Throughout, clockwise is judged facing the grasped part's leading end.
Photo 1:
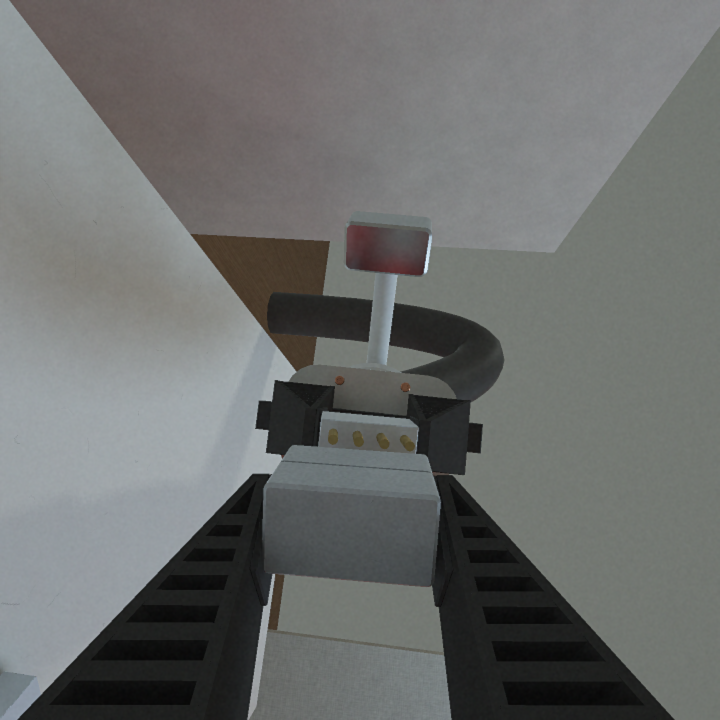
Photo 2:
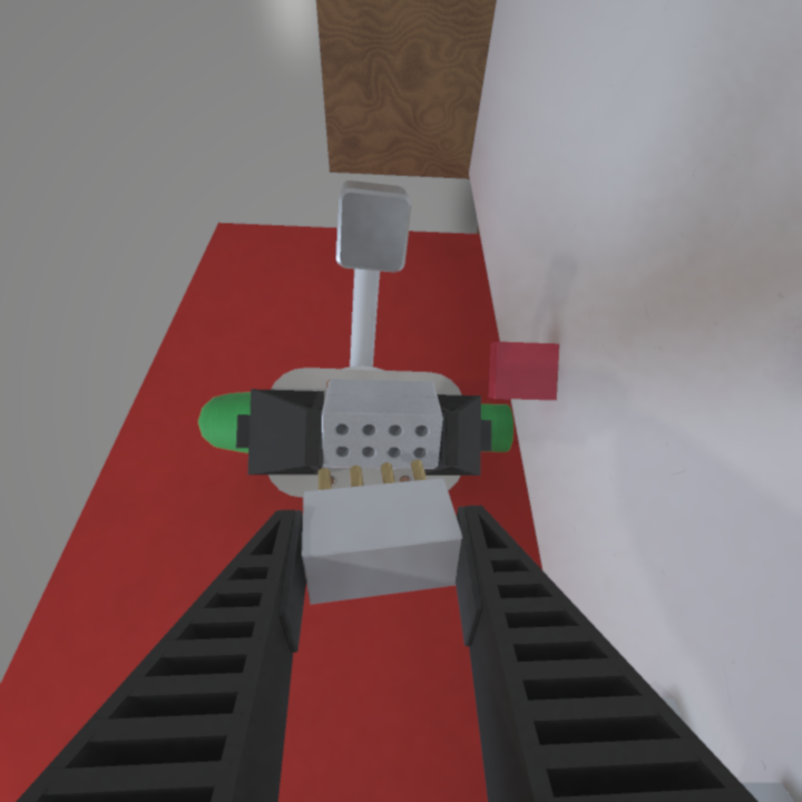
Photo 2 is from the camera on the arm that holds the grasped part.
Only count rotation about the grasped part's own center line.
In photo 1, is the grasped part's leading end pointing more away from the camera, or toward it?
toward
